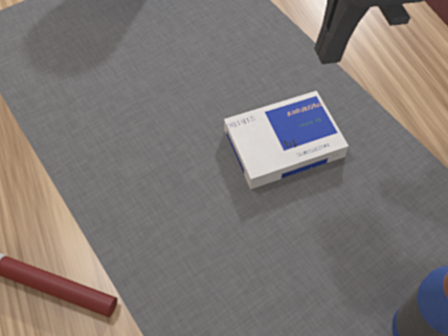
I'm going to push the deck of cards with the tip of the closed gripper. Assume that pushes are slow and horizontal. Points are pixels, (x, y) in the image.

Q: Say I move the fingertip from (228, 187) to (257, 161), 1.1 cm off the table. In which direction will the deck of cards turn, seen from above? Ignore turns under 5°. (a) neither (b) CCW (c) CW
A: a
